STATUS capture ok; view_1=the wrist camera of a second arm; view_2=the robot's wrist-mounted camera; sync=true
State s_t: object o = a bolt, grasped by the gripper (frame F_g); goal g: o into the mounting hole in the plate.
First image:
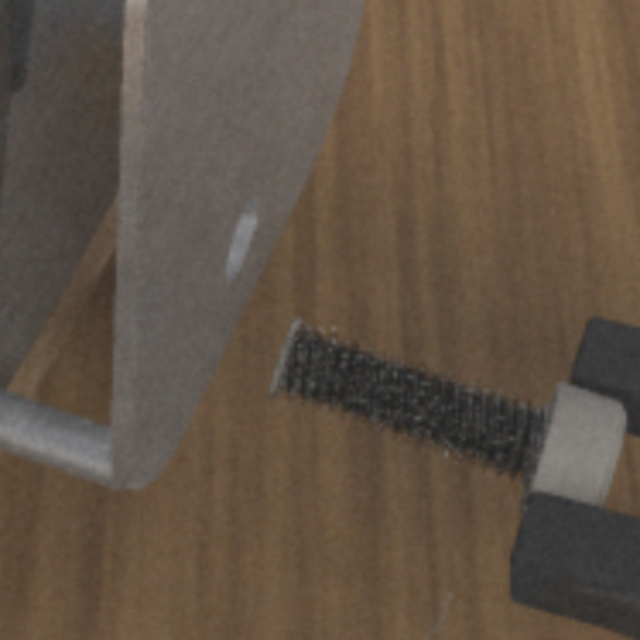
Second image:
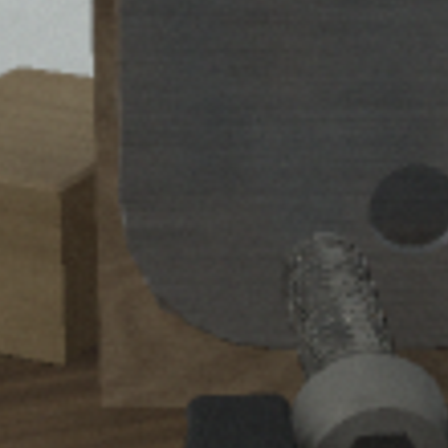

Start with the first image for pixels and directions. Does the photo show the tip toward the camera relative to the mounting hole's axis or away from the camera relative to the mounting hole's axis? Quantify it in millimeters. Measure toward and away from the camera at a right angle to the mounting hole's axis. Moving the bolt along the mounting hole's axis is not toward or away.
Toward, 3.0 mm
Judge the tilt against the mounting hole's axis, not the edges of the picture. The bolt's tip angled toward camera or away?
toward
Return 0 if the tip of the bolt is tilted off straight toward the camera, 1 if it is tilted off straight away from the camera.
0
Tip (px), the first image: (281, 355)
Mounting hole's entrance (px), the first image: (242, 238)
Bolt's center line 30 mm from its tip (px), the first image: (586, 463)
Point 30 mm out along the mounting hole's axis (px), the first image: (540, 337)
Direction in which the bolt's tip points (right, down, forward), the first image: [-0.95, -0.31, 0.08]
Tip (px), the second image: (323, 272)
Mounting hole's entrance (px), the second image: (415, 210)
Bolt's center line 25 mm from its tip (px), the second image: (366, 419)
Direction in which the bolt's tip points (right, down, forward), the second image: [-0.15, -0.49, 0.86]
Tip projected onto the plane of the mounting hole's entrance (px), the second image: (317, 241)
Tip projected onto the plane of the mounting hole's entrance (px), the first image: (206, 330)
